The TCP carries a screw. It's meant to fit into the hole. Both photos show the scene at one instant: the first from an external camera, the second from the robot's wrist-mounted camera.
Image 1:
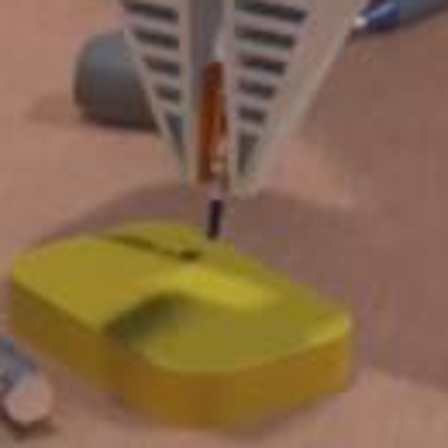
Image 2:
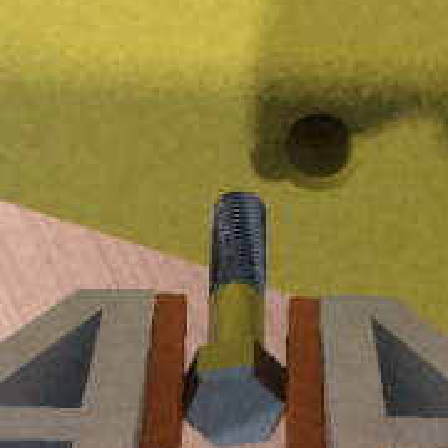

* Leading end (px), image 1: [212, 238]
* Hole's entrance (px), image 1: [186, 252]
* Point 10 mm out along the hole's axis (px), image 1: [189, 206]
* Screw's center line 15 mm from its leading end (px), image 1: [221, 166]
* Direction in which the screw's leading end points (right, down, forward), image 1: [-0.06, 0.91, 0.42]
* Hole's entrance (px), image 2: [319, 150]
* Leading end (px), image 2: [239, 211]
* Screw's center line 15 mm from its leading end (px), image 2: [234, 388]
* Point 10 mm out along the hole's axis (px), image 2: [323, 232]
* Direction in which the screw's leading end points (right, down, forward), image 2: [-0.01, -0.50, 0.87]
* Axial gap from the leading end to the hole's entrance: 3.4 mm
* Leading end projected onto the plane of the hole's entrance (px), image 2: [240, 184]
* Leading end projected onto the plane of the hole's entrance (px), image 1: [211, 254]
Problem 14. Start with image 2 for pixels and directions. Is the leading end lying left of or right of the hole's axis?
Left
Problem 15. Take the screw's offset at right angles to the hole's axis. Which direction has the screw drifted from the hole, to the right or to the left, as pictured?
It has drifted to the left.
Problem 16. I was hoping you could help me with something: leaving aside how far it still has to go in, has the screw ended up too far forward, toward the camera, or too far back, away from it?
back
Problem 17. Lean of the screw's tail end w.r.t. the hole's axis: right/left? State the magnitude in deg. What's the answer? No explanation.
0°
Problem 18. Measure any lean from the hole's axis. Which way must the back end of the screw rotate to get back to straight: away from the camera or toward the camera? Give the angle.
Toward the camera, 7°
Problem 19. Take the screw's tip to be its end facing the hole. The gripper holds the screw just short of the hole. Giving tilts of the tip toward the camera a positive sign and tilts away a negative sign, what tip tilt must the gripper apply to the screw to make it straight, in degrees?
-7°
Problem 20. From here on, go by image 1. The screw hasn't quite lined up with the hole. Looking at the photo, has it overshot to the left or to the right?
It has overshot to the right.
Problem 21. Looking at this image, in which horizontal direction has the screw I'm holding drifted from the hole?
To the right.
